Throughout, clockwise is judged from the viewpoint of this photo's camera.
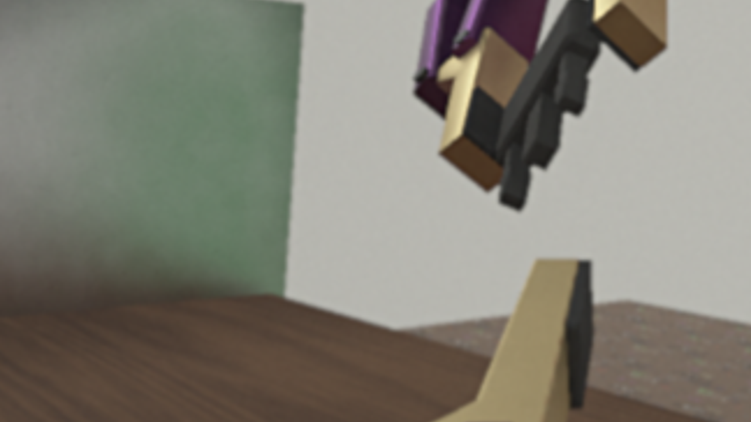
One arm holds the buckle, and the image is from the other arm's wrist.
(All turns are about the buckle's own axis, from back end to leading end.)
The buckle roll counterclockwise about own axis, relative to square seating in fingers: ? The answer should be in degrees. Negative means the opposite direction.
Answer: 18
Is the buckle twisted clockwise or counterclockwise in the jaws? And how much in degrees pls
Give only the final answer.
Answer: Counterclockwise, 18°
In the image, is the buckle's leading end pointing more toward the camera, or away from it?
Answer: Toward
